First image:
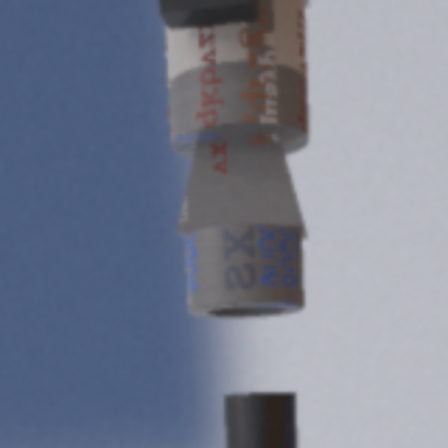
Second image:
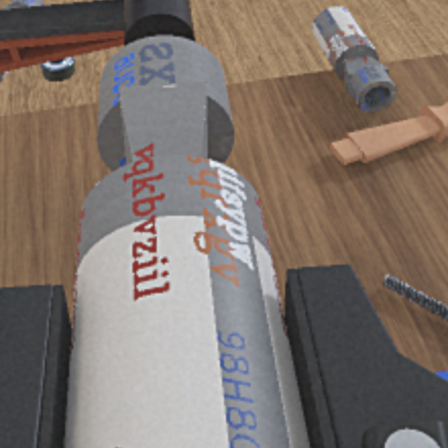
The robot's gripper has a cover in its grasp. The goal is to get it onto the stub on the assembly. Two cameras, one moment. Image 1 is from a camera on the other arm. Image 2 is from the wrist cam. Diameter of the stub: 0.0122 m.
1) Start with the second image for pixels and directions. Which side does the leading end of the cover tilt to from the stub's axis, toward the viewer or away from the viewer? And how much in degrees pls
0 degrees
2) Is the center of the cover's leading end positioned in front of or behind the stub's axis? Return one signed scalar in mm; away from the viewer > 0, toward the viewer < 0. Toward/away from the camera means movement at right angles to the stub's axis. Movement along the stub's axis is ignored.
-1.6
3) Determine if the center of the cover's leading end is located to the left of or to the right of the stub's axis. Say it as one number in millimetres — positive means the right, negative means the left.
-0.1
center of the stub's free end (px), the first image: [259, 394]
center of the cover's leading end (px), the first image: [246, 311]
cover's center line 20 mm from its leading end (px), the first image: [242, 188]
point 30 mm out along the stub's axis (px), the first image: [251, 210]
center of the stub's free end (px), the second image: [159, 43]
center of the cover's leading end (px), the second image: [162, 86]
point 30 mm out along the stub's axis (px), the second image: [168, 168]
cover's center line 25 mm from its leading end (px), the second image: [170, 209]
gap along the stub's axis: 13.7 mm
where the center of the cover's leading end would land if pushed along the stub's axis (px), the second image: [159, 36]
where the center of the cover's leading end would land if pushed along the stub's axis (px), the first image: [250, 394]
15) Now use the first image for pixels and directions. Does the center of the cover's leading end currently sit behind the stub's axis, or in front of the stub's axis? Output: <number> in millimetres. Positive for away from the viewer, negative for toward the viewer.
0.2
